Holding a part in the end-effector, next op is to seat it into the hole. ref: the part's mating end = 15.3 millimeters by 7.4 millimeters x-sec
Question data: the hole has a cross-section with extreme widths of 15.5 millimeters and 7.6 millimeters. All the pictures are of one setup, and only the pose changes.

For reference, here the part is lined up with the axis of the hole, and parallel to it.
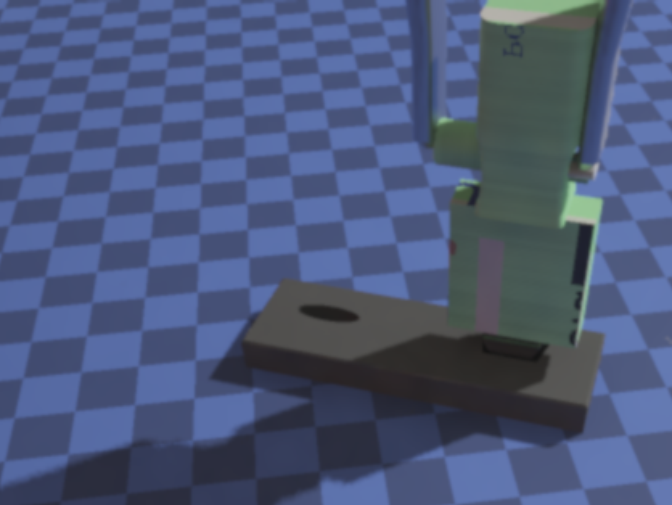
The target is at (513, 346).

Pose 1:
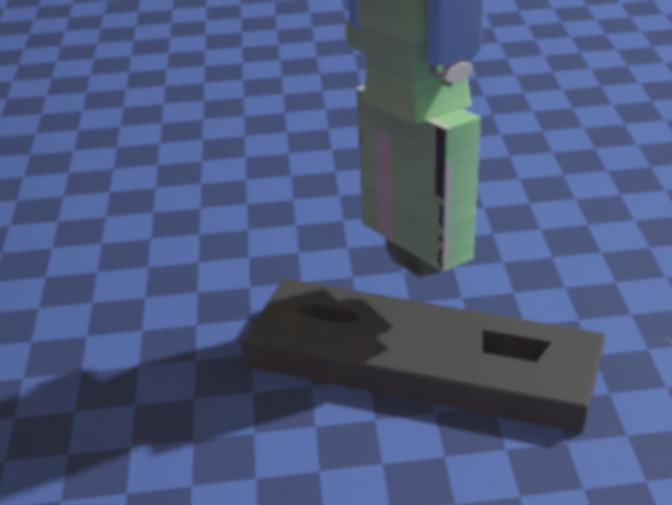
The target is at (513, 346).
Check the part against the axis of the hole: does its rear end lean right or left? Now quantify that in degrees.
1° right
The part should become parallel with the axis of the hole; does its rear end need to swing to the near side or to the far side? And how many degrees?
6° to the near side
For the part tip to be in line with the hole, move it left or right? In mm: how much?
21.4 mm right
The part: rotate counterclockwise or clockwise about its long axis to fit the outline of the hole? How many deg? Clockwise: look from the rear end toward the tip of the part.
33° counterclockwise
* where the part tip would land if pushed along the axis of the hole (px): (416, 302)
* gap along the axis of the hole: 10.1 mm

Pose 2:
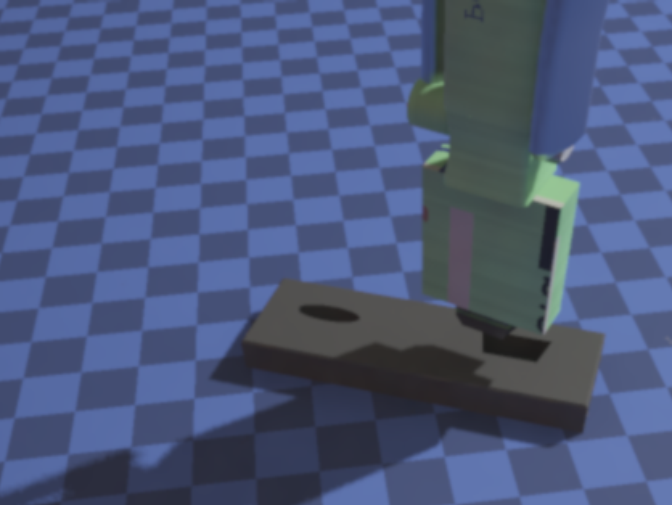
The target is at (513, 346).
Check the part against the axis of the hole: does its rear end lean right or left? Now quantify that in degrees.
1° right
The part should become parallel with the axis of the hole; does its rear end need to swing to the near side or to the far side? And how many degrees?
2° to the far side
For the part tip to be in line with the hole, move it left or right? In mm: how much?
5.5 mm right
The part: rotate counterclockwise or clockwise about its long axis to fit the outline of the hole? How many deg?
12° counterclockwise
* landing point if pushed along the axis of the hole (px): (486, 349)
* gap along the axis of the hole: 6.8 mm

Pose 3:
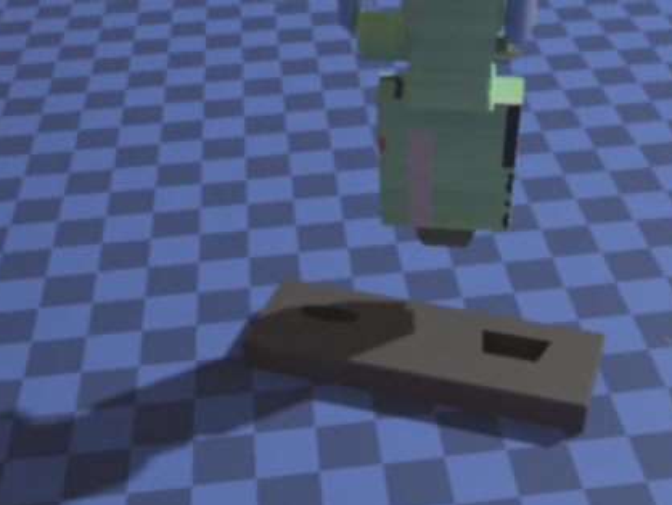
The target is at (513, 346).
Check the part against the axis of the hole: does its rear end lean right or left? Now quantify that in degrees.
1° right
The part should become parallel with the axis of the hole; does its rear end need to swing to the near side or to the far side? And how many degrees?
5° to the far side
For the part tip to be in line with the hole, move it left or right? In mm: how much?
15.8 mm right
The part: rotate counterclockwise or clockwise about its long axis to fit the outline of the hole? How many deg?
12° clockwise
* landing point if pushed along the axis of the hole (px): (444, 288)
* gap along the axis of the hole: 13.5 mm

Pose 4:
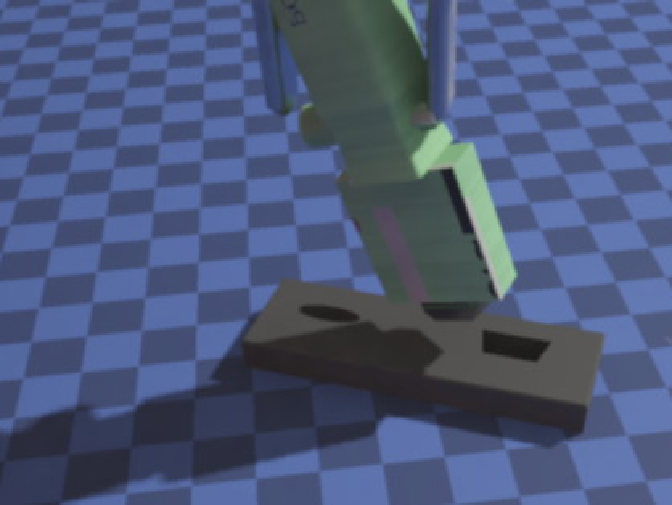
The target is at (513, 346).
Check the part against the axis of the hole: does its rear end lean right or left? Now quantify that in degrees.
20° left
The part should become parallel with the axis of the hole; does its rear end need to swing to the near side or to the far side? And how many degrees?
4° to the near side
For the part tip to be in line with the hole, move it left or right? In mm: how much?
11.7 mm right
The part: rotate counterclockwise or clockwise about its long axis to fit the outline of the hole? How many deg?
10° counterclockwise
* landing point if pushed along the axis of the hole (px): (458, 336)
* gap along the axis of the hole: 6.6 mm

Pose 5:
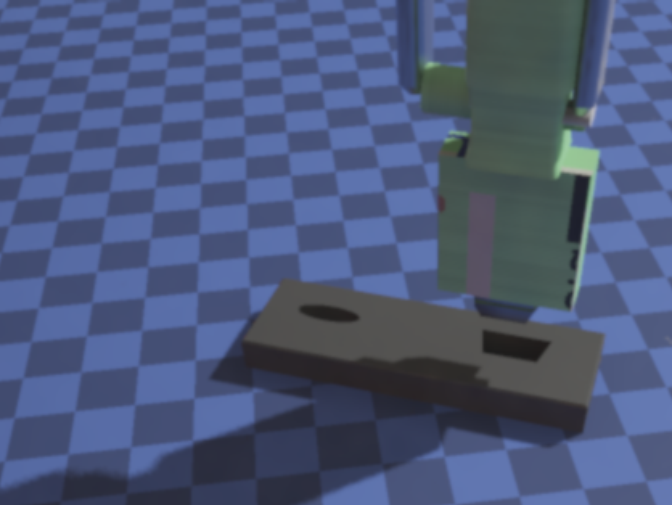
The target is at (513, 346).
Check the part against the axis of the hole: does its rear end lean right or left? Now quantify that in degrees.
0°
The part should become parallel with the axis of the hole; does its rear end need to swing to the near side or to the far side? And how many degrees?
0°
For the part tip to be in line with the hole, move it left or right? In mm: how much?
2.0 mm right
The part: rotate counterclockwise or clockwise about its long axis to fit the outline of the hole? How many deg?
0°
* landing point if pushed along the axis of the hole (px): (503, 351)
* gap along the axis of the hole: 10.6 mm

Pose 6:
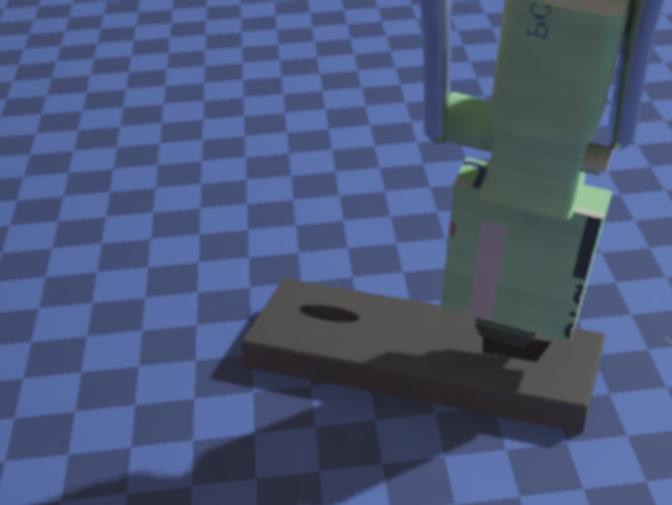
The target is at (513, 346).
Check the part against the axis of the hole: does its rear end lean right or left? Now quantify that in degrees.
5° right
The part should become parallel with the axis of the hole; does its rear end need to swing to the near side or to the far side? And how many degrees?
2° to the far side
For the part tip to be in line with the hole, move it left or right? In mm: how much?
1.9 mm right
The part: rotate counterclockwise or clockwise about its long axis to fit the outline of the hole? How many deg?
1° counterclockwise
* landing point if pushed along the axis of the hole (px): (503, 352)
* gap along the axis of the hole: 5.4 mm
